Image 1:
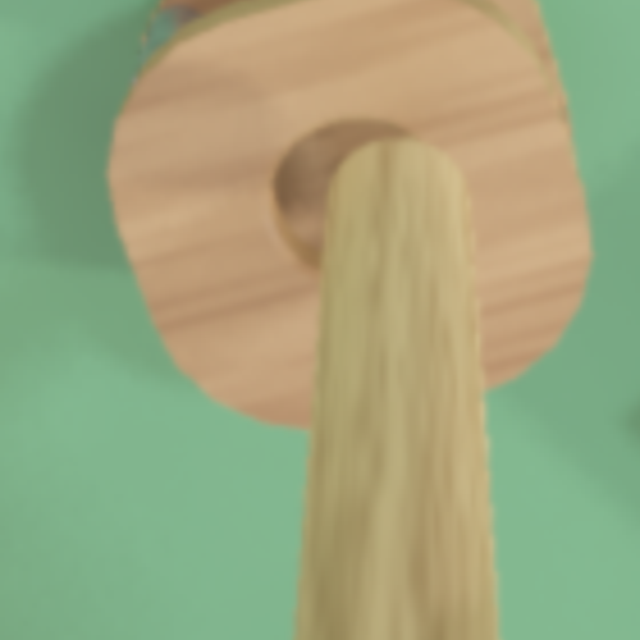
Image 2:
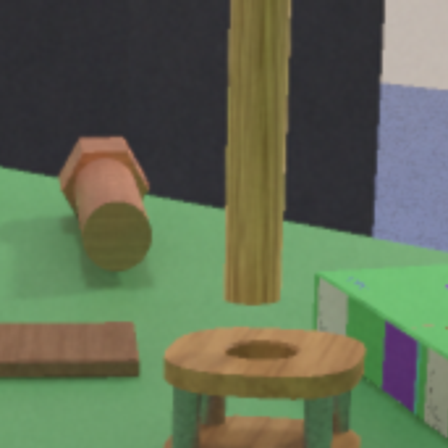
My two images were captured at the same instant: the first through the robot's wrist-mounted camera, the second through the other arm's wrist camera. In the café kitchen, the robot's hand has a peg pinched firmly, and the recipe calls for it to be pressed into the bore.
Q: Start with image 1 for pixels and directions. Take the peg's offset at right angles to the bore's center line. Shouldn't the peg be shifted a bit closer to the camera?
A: No
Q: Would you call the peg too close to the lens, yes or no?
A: Yes
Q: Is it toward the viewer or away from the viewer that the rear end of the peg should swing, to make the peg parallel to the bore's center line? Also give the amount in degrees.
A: 0°
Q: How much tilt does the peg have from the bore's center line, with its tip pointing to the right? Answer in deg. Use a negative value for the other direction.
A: 0
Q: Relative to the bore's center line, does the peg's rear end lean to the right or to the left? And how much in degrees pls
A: 0°
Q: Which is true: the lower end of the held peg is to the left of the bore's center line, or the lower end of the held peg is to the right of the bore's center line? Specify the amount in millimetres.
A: right, 3.0 mm
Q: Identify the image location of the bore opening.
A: (355, 203)
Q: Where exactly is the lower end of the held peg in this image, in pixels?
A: (398, 204)
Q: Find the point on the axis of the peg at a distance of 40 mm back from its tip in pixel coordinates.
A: (397, 532)
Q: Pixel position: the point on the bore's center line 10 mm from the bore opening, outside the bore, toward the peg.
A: (352, 265)
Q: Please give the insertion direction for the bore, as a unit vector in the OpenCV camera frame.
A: [0.00, -0.28, 0.96]
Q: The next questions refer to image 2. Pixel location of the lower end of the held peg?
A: (252, 298)
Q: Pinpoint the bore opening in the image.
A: (261, 349)
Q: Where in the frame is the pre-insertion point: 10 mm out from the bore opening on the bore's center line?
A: (263, 293)
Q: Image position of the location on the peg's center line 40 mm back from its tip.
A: (258, 61)
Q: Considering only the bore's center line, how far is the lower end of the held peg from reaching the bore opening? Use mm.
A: 8.0 mm
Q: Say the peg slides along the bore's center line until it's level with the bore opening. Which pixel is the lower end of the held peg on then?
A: (250, 343)
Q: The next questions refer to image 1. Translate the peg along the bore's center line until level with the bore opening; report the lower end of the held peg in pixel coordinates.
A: (398, 157)
